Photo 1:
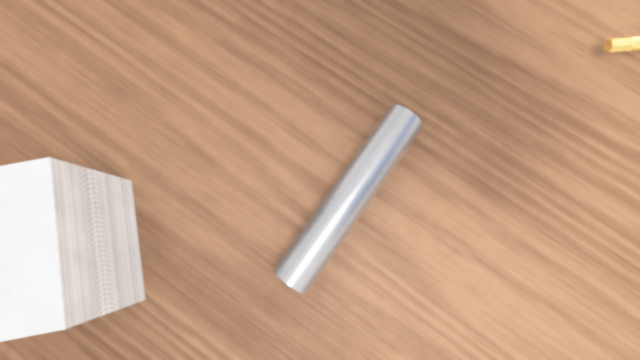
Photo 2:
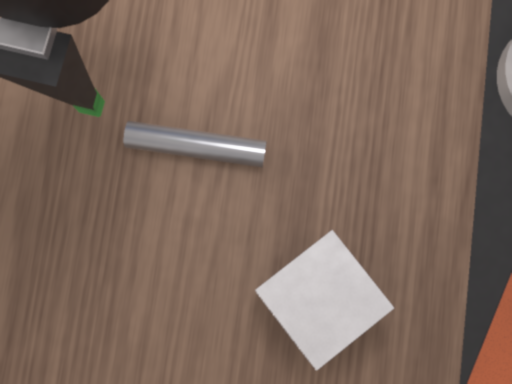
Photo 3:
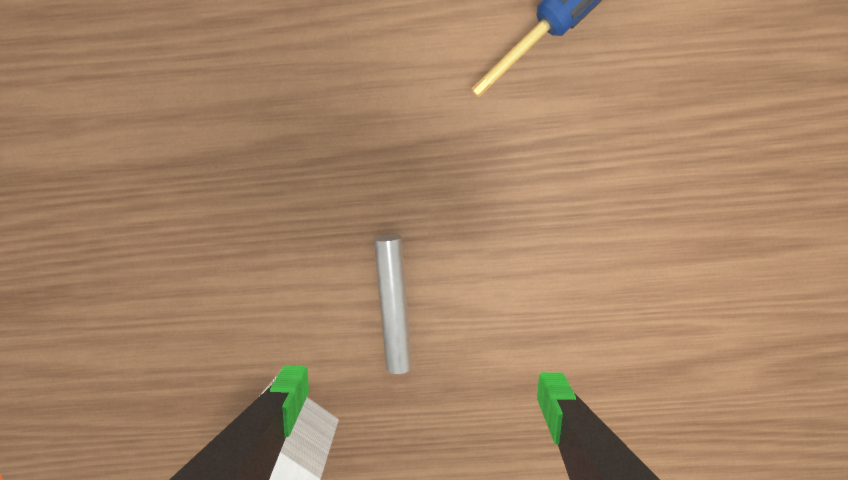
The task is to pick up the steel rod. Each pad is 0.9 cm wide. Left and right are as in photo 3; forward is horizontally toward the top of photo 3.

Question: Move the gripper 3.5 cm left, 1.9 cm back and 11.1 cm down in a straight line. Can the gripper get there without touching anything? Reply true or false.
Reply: true
